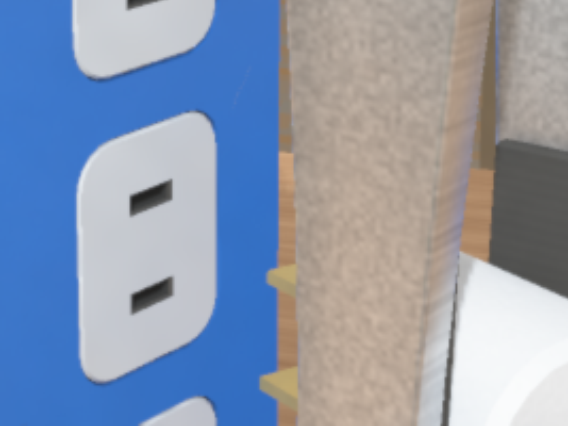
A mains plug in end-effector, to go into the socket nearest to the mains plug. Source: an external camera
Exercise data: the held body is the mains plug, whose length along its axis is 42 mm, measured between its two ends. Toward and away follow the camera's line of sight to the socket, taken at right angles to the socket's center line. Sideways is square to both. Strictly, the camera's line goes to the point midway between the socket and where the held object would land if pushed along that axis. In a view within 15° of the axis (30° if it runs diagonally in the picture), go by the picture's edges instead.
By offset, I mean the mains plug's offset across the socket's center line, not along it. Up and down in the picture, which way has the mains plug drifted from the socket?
Down
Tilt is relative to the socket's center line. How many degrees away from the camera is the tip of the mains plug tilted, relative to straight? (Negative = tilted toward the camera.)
8°
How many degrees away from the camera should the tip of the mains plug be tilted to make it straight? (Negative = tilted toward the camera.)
-8°
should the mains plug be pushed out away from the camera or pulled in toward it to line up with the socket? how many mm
pulled in toward the camera, 1.5 mm
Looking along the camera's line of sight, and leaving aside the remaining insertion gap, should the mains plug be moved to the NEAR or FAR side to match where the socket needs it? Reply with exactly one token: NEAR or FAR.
NEAR
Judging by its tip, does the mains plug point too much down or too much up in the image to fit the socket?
up
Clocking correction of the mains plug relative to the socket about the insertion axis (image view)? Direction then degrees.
CCW 4 deg
